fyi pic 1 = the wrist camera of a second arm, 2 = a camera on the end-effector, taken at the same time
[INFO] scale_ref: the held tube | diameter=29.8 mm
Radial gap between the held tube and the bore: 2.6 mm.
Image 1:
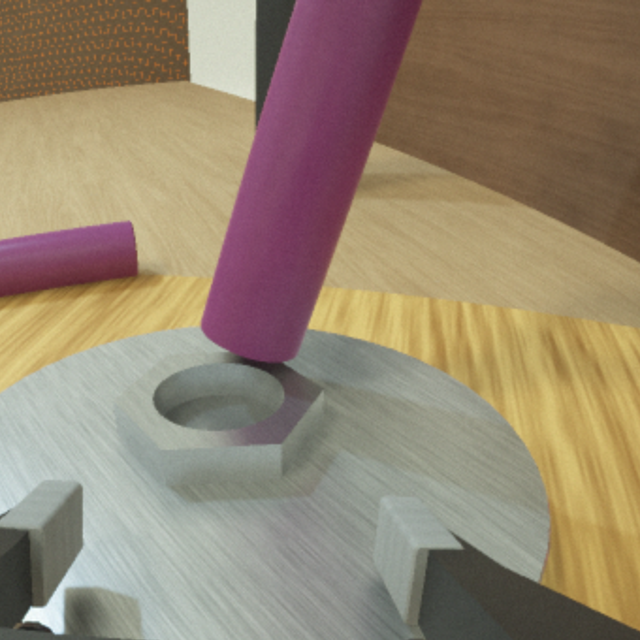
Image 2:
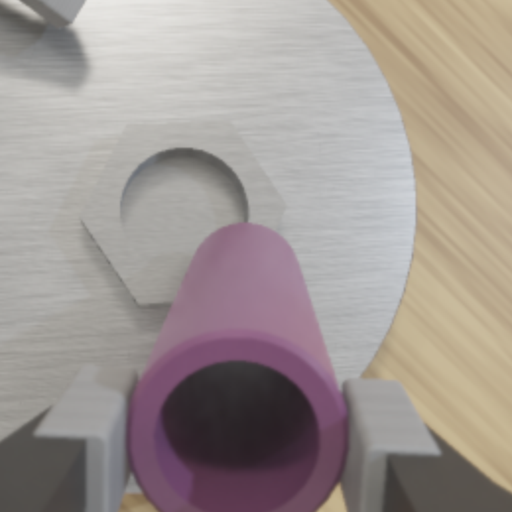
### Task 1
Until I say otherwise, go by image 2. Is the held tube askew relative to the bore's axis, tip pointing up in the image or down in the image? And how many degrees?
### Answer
up, 15.5°

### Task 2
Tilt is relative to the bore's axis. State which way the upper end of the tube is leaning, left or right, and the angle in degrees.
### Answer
Left, 7.1 degrees

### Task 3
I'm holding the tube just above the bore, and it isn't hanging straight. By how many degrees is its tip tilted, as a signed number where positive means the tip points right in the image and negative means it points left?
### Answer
7.1°

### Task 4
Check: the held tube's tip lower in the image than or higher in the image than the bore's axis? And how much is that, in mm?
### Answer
lower, 18.7 mm

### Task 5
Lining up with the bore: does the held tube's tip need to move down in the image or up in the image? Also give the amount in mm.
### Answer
up, 18.7 mm

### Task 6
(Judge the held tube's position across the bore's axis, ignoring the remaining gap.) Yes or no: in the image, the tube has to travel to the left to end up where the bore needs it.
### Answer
Yes

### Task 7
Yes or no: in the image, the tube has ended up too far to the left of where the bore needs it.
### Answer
No
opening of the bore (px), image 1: (218, 394)
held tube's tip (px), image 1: (249, 336)
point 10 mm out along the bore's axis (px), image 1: (216, 360)
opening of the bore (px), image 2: (184, 211)
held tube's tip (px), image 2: (244, 278)
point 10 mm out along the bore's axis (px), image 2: (187, 204)
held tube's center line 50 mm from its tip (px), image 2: (243, 317)
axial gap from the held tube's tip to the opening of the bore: 5.9 mm
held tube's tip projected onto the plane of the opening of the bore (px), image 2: (242, 280)
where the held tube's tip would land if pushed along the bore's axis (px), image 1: (250, 354)

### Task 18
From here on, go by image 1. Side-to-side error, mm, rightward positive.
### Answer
9.2 mm

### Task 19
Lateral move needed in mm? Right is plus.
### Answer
-9.2 mm
